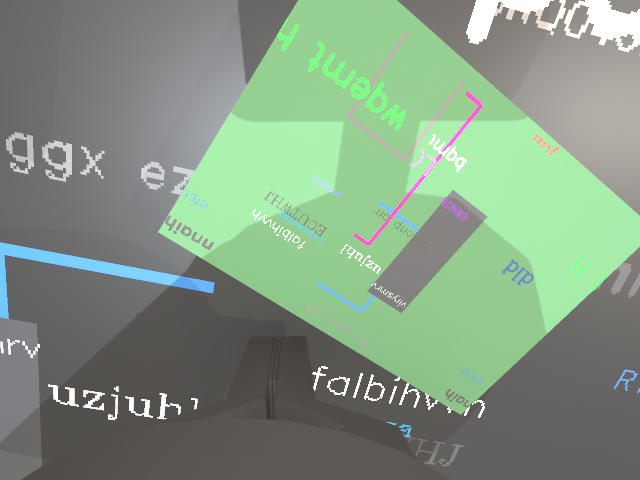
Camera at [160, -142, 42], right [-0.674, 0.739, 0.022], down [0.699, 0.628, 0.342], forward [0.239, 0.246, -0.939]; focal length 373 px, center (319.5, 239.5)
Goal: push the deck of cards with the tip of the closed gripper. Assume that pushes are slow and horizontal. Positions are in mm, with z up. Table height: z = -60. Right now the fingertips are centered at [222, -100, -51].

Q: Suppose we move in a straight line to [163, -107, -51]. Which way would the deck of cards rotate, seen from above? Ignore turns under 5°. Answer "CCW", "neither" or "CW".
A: neither

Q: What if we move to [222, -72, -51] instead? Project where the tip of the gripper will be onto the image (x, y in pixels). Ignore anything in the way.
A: [346, 414]

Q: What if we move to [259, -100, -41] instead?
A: [195, 467]
